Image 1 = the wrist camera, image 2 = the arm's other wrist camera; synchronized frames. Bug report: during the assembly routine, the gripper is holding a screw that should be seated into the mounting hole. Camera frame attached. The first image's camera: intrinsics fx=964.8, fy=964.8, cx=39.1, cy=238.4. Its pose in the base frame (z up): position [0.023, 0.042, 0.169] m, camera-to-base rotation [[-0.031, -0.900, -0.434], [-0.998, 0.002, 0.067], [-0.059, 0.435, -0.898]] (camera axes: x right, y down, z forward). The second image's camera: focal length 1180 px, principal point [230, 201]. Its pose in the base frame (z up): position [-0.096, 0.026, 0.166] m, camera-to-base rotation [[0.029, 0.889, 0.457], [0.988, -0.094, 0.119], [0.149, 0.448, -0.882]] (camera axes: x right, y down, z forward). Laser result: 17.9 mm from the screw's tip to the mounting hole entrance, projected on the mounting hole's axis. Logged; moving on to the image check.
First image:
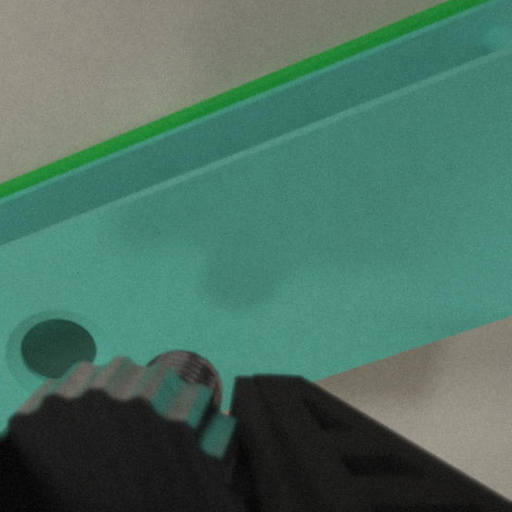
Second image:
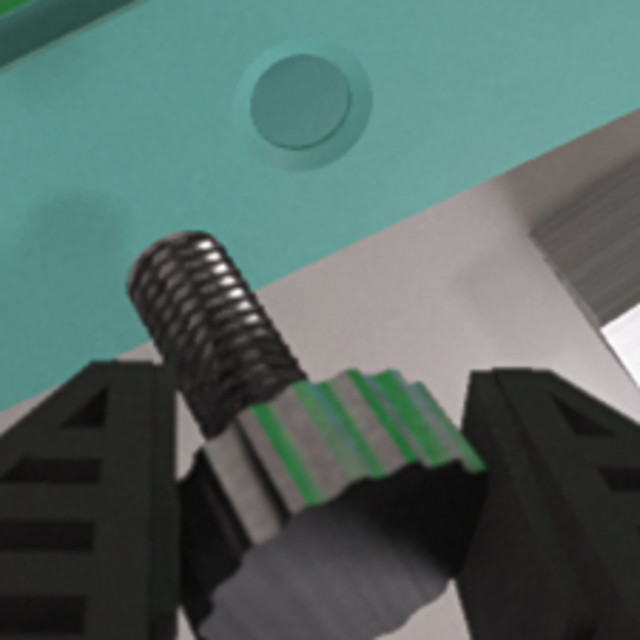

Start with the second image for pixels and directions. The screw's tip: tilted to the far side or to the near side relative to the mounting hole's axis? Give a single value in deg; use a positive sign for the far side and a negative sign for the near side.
-17.9
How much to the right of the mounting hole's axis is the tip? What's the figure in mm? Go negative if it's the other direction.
-16.8
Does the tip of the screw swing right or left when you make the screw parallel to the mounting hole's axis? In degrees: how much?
right, 11.0°
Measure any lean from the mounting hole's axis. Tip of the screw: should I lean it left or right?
Right.
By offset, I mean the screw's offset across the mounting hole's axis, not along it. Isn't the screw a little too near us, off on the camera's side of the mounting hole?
No
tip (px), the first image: [182, 388]
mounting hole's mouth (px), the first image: [58, 355]
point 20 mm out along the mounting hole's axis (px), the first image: [51, 447]
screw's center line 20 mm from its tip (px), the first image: [142, 457]
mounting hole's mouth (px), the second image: [302, 107]
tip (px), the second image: [174, 269]
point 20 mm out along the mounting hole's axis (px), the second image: [349, 193]
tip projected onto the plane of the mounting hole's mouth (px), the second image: [156, 183]
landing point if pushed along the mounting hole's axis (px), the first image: [172, 311]
